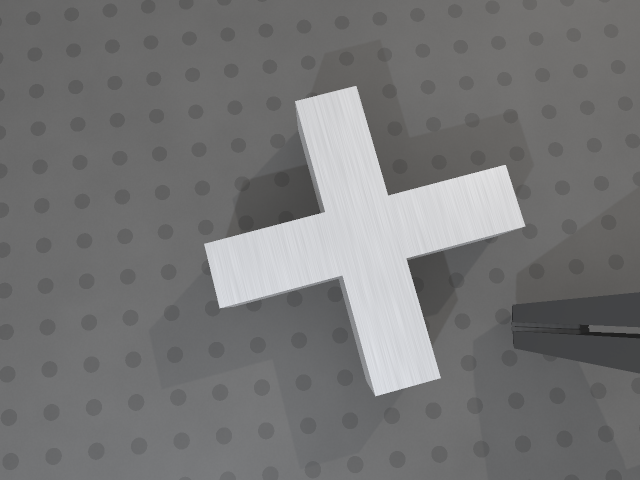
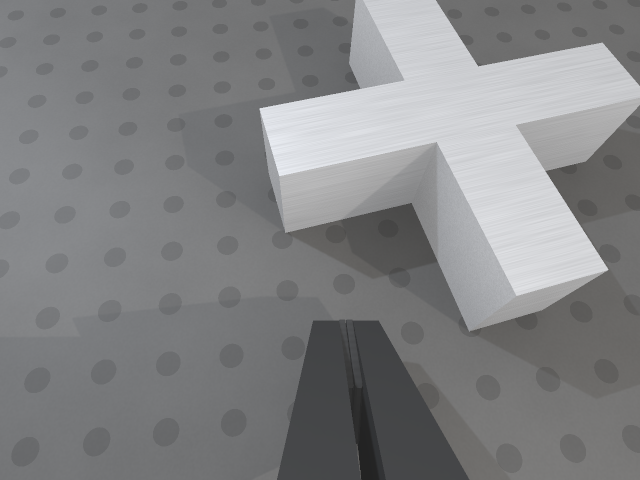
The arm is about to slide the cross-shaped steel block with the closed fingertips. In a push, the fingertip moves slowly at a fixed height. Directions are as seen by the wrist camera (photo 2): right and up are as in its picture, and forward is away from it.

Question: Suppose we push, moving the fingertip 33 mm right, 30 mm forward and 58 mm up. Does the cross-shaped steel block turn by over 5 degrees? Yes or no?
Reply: No
